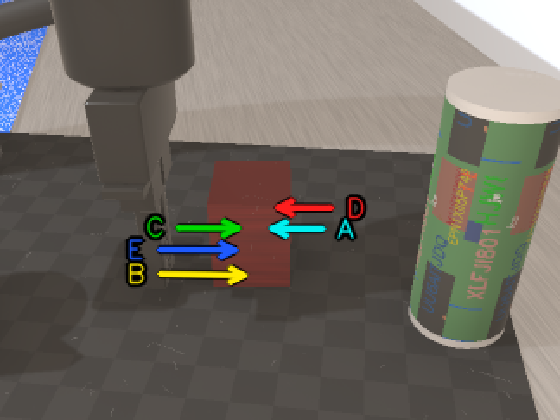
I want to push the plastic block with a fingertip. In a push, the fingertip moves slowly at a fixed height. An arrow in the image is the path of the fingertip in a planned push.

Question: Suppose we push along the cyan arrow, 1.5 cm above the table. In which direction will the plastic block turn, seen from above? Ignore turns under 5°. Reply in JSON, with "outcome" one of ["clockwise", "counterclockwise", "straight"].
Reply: {"outcome": "counterclockwise"}
